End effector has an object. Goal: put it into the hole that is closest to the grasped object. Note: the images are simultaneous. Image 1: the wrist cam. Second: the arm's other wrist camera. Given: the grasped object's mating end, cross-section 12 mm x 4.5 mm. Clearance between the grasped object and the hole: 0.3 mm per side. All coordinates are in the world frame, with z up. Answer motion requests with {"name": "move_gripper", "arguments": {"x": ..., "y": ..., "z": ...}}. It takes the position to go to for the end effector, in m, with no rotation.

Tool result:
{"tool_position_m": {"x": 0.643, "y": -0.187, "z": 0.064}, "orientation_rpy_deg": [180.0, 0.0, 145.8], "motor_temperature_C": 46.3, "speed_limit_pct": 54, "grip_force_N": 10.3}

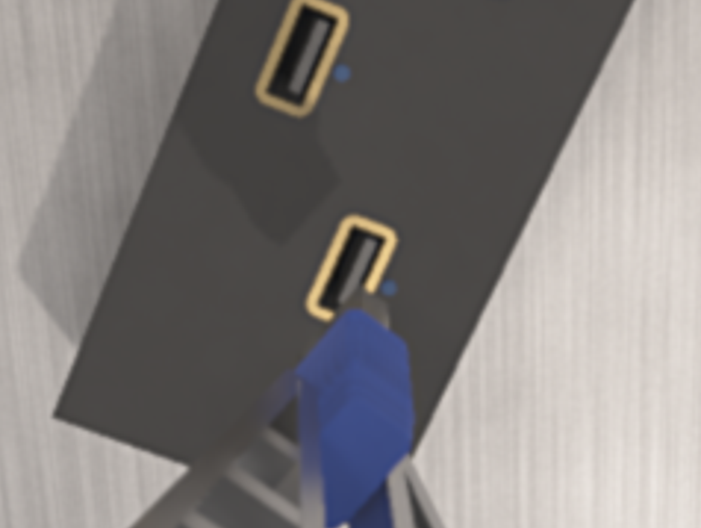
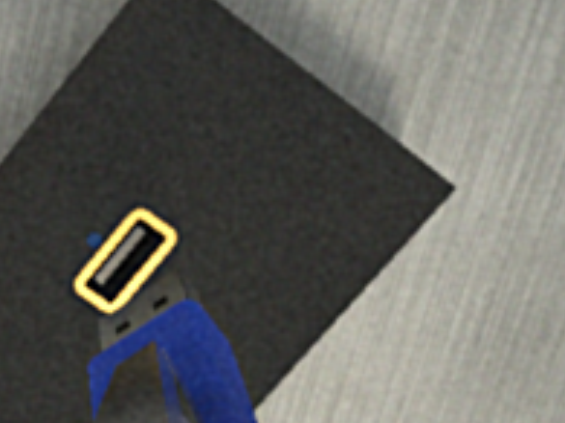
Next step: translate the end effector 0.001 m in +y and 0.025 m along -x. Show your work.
Now at {"x": 0.643, "y": -0.187, "z": 0.064}
Move by {"x": -0.025, "y": 0.001, "z": 0.000}
x: 0.643 - 0.025 = 0.618
y: -0.187 + 0.001 = -0.186
z: 0.064 + 0.000 = 0.064
Answer: {"name": "move_gripper", "arguments": {"x": 0.618, "y": -0.186, "z": 0.064}}
